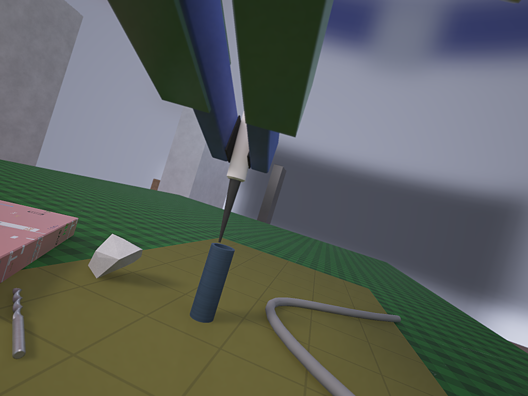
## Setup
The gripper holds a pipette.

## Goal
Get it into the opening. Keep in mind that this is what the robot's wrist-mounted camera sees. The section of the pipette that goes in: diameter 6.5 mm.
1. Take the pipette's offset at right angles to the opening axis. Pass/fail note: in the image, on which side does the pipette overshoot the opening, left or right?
Left
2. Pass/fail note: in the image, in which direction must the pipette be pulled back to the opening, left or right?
Right
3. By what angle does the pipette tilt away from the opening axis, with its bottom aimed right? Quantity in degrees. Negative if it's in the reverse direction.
2.6
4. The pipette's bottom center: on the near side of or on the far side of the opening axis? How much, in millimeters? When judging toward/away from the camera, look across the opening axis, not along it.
Unclear from this view: somewhere between 13.0 mm to the near side and 1.0 mm to the far side. I'd look again from closer, or from another side.
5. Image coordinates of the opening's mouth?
[223, 246]
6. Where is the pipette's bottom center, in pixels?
[219, 242]
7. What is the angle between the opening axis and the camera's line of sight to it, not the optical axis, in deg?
79.2 degrees
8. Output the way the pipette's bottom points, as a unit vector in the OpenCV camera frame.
[-0.25, 0.97, -0.03]
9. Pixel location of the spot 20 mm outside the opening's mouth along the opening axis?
[233, 214]
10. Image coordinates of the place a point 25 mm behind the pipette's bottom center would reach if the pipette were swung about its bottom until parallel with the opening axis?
[232, 199]
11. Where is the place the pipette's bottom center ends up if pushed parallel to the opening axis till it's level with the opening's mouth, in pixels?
[217, 247]
